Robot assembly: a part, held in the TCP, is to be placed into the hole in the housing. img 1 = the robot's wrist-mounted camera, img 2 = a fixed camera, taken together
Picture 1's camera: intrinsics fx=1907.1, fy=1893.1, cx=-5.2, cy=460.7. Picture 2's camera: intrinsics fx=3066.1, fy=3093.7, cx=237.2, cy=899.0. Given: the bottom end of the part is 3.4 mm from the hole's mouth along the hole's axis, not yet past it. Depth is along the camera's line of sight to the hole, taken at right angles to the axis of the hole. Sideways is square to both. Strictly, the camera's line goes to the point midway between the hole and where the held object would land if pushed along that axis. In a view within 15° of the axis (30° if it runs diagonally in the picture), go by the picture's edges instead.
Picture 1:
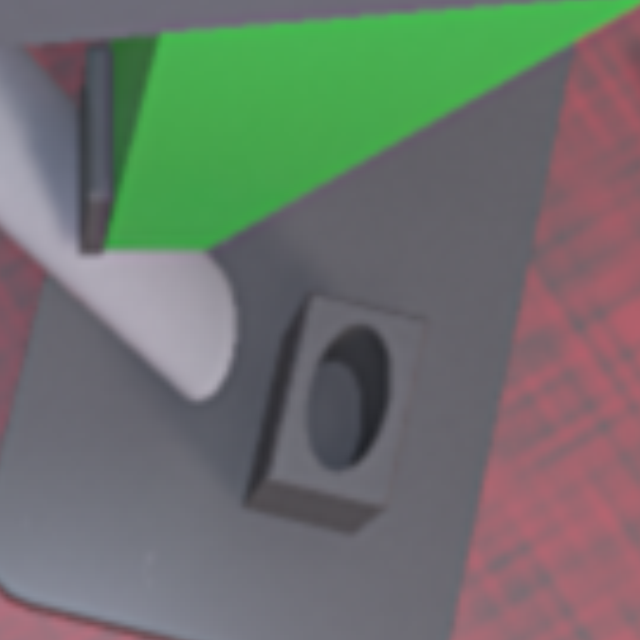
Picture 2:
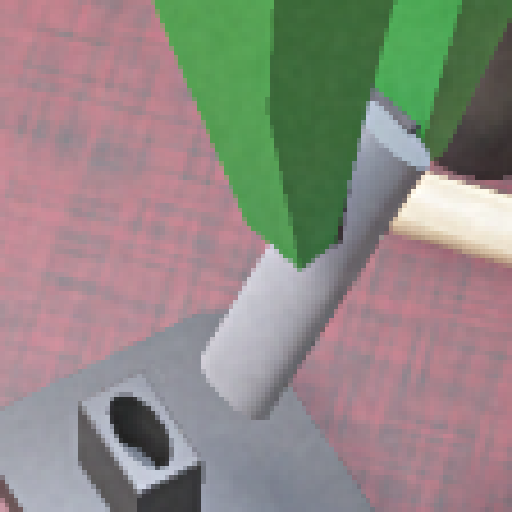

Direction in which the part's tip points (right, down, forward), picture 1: [0.42, 0.28, 0.86]
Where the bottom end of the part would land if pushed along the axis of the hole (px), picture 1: [194, 337]
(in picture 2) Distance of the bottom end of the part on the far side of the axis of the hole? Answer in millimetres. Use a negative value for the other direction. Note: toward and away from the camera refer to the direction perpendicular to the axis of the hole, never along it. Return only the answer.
6.6
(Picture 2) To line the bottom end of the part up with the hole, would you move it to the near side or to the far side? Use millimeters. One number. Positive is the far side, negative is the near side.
-6.6
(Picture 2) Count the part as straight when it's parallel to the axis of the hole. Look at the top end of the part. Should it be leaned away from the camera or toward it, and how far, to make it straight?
Toward the camera, 15 degrees
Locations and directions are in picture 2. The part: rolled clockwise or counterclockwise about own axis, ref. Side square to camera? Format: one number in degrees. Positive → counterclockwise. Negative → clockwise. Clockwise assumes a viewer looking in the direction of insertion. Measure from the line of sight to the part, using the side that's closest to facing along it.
-20
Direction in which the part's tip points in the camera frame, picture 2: [-0.42, 0.54, 0.73]
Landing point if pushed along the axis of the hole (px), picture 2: [233, 399]
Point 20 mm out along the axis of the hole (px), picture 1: [393, 344]
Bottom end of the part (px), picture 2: [234, 387]
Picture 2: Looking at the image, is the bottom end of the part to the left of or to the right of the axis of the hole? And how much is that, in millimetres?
13.8 mm right
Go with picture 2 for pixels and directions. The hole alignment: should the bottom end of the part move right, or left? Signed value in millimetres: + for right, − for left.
-13.8
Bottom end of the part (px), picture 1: [198, 327]
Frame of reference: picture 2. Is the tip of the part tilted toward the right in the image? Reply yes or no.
no
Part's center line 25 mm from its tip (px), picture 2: [305, 273]
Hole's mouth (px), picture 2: [140, 431]
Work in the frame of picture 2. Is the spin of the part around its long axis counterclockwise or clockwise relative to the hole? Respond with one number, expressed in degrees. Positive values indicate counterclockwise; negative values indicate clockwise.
14
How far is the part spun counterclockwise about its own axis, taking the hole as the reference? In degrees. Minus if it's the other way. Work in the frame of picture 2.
14
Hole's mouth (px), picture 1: [349, 397]
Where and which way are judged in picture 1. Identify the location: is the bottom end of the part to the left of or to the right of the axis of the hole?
Left
